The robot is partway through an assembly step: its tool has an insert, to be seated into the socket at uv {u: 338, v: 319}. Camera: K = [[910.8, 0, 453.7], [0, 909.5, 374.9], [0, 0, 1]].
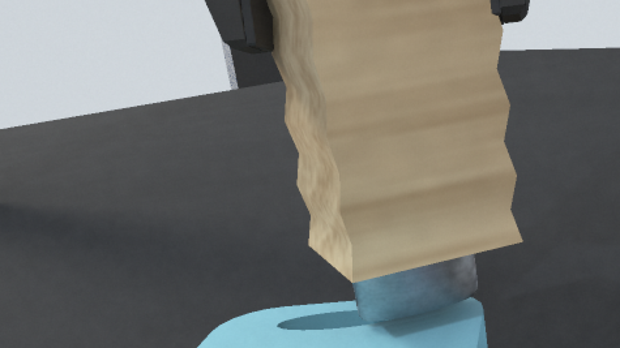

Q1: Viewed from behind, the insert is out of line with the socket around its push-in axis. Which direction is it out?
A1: Counterclockwise
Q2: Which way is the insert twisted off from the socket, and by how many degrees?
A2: Counterclockwise, 28°
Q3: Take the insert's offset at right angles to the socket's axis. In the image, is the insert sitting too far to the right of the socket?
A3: Yes
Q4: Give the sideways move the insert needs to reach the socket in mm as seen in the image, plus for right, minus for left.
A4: -16 mm
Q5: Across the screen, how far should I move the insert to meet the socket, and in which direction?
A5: 16 mm to the left
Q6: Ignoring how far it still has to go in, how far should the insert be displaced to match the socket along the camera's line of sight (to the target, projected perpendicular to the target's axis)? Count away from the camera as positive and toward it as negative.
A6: +4 mm
